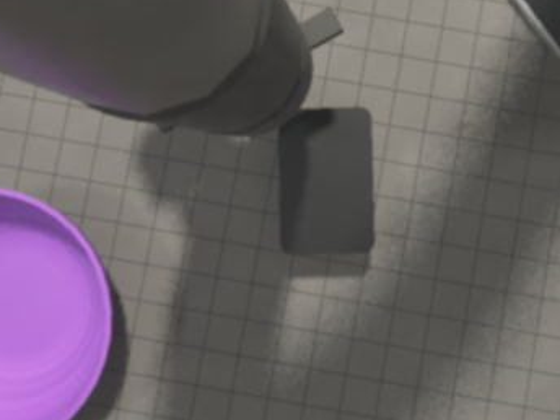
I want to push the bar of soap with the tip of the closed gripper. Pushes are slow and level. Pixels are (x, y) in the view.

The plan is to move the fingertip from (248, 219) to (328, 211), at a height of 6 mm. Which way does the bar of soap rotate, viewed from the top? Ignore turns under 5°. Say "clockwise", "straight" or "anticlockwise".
anticlockwise
